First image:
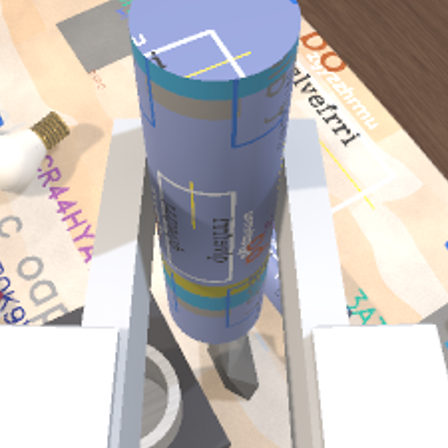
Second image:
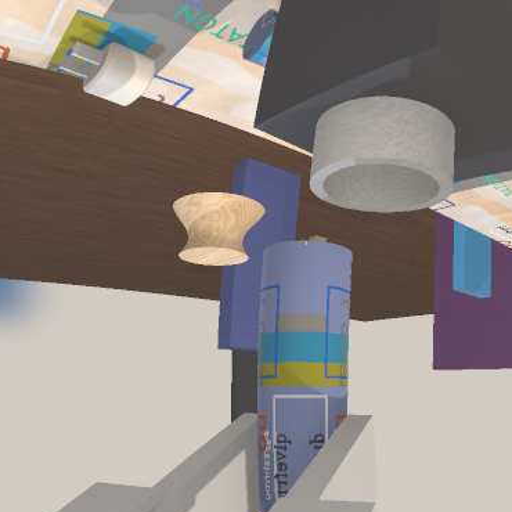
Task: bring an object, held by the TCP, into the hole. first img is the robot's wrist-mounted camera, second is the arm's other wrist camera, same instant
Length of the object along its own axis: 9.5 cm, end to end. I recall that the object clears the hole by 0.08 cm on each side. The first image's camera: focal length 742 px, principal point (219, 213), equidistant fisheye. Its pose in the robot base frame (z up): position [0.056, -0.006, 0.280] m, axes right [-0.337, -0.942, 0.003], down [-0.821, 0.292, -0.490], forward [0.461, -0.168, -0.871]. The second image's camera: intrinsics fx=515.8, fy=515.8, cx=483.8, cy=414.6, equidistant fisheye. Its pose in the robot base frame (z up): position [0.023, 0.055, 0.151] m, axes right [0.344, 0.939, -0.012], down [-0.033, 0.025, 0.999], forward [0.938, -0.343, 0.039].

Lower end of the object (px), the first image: (215, 299)
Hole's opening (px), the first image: (118, 395)
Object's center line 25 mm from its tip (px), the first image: (215, 254)
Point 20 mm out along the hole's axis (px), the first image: (107, 371)
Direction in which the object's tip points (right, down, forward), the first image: [0.00, 0.49, 0.87]
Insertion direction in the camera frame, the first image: [0.00, 0.49, 0.87]
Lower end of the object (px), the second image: (307, 253)
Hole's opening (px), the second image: (381, 188)
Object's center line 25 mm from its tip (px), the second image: (303, 351)
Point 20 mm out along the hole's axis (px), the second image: (376, 280)
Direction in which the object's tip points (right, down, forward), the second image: [0.01, -1.00, -0.04]
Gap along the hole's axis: 7.1 mm
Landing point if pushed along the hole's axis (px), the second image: (310, 226)
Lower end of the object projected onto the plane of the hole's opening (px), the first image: (215, 310)

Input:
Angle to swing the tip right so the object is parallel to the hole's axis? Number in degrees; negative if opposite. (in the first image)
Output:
0

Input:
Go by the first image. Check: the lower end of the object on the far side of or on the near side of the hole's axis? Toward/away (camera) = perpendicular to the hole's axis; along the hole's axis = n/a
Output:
Far side
